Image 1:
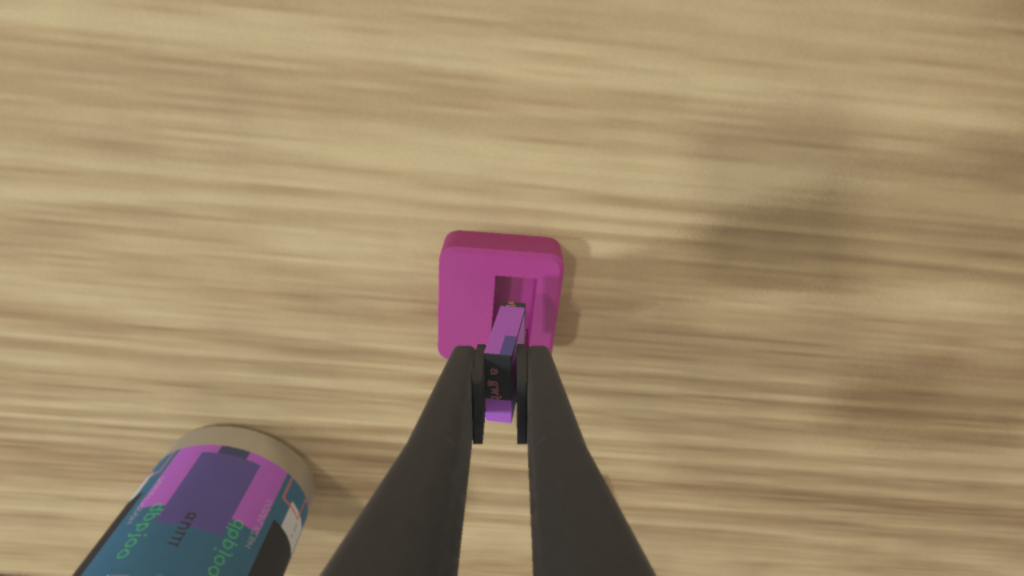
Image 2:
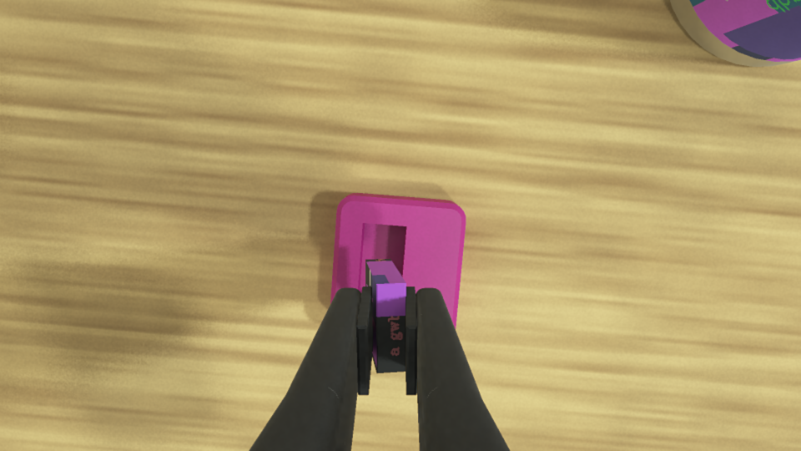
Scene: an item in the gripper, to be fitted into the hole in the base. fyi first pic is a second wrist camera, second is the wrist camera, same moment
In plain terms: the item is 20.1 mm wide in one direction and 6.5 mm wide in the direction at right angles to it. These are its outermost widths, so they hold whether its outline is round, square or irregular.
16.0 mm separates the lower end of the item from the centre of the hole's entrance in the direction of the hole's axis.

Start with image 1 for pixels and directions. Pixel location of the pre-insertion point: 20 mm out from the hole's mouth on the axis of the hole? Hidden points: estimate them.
(512, 353)
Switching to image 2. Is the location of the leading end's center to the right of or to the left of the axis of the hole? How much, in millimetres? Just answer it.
0.4 mm left
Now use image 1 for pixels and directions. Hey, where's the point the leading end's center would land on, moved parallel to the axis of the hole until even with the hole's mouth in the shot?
(514, 303)
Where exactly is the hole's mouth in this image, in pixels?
(512, 314)
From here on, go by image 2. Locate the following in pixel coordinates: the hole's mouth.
(381, 269)
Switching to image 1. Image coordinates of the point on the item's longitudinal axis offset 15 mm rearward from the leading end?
(505, 364)
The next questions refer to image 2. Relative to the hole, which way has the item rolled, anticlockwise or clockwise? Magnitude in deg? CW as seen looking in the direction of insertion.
4.6 deg anticlockwise
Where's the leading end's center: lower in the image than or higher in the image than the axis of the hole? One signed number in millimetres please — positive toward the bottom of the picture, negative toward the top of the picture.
+3.8
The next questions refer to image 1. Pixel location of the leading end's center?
(514, 333)
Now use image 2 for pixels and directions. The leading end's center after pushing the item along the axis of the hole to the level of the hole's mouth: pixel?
(379, 282)
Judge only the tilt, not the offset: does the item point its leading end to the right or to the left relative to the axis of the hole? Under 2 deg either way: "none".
left
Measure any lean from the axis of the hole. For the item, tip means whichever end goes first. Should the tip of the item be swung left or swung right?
It should be swung right.
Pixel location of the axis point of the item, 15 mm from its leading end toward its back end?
(385, 314)
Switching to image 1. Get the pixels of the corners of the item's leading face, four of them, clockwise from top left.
(502, 300), (526, 302), (525, 364), (502, 361)
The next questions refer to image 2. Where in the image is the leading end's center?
(377, 296)
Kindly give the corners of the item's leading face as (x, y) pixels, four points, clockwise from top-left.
(365, 259), (390, 258), (390, 333), (365, 334)
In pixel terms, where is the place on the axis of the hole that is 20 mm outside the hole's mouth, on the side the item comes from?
(379, 285)
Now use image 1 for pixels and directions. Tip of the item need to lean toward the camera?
Yes
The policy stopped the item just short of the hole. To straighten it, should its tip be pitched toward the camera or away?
Its tip should be pitched toward the camera.
